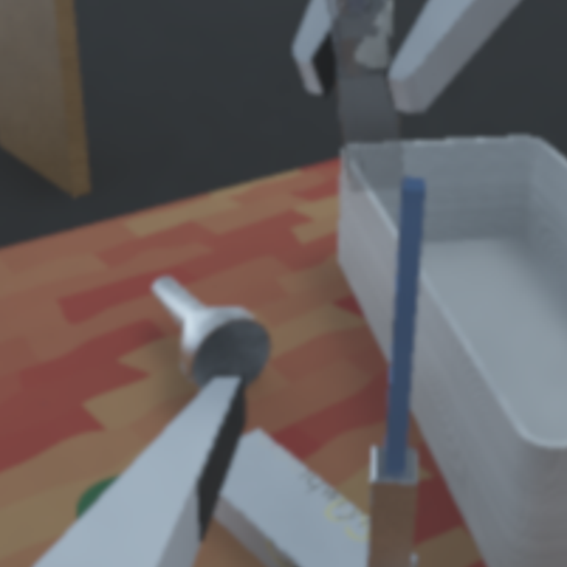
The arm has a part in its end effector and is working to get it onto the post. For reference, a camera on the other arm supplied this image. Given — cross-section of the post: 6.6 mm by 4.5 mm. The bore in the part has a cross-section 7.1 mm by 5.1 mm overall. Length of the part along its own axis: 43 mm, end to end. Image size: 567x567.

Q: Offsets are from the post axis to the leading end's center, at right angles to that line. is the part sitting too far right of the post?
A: no
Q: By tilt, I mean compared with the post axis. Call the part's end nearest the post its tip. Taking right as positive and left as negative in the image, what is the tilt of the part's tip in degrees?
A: 8°
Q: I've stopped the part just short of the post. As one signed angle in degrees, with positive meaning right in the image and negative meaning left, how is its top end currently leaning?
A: -8°
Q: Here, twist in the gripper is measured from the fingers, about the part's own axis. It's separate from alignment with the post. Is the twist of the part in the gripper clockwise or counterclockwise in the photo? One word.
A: counterclockwise
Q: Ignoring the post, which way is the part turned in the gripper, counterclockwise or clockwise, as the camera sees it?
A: It's turned counterclockwise in the gripper.
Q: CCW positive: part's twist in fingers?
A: +30°
